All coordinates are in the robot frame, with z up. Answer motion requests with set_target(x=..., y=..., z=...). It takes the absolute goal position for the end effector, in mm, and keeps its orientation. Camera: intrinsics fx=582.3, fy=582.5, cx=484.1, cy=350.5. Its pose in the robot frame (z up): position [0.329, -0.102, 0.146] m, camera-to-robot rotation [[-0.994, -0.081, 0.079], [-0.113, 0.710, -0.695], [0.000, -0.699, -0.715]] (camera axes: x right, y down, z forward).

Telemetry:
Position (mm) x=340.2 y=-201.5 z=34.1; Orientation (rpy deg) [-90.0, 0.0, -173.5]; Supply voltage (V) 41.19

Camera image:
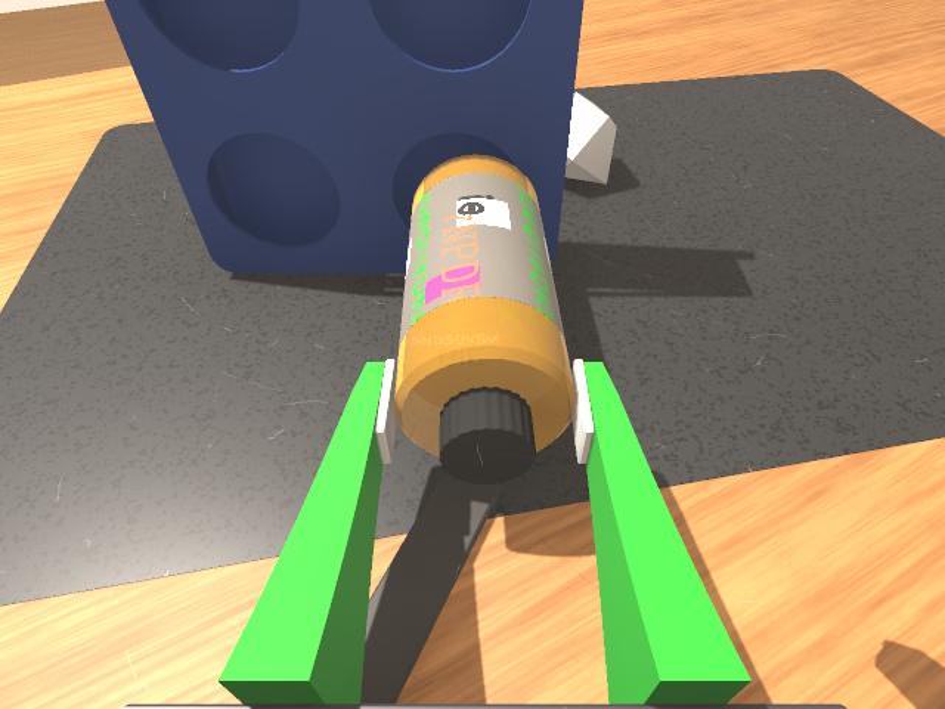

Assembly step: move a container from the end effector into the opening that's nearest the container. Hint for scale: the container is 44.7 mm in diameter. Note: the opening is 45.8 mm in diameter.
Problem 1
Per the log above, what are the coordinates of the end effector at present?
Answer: x=340.2 y=-201.5 z=34.1

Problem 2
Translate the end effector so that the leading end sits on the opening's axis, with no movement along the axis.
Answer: set_target(x=346.5, y=-200.8, z=39.2)

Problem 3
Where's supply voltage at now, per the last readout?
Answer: 41.19 V
